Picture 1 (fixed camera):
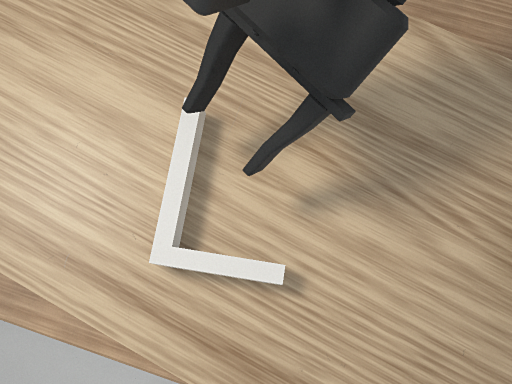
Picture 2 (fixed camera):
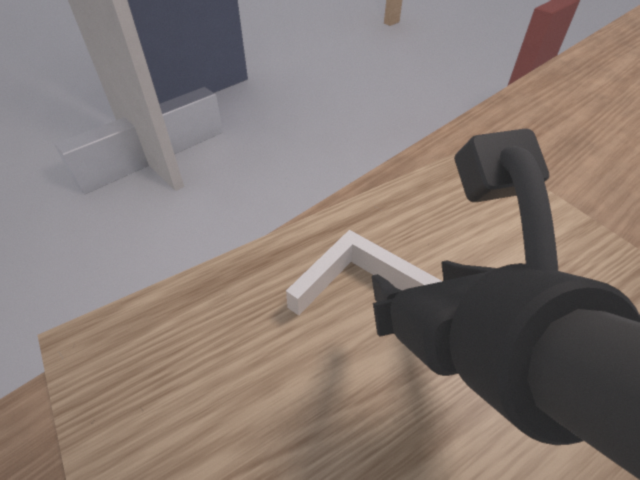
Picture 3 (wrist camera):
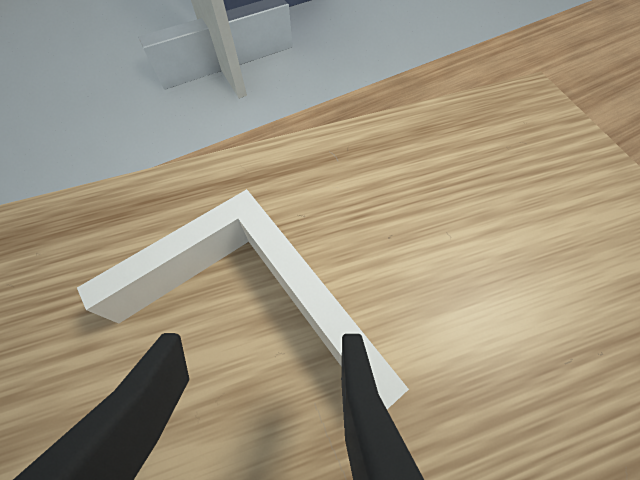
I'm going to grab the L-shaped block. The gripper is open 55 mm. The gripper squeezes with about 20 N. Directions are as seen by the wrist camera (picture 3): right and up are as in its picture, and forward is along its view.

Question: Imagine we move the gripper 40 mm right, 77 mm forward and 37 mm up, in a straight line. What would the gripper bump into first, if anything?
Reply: The L-shaped block

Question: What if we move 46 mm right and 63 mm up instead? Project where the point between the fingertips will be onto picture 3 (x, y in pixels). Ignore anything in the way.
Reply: [394, 179]

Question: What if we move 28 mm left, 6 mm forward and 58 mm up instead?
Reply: [190, 195]
